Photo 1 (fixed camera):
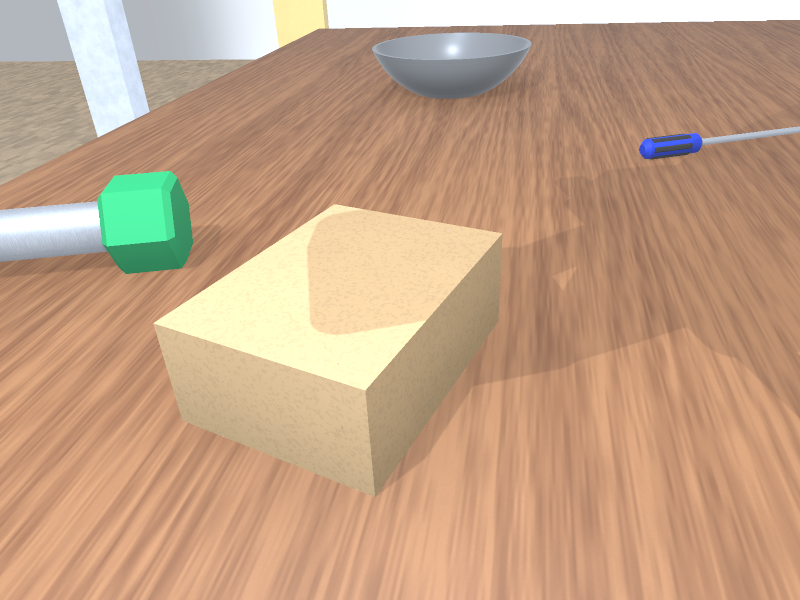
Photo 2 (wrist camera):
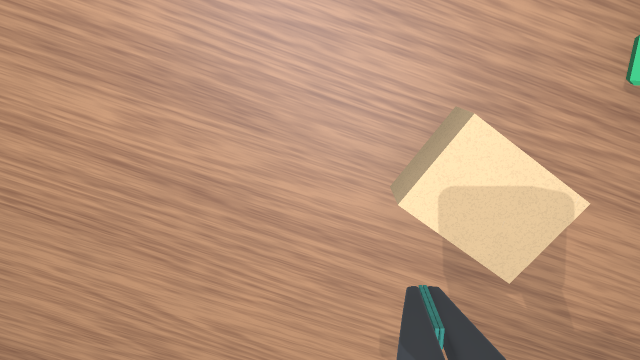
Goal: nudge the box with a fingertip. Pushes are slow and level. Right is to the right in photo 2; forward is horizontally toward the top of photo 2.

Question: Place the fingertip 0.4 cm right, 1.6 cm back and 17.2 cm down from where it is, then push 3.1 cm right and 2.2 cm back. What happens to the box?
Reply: It slides, and turns counterclockwise by about 20° (seen from above).
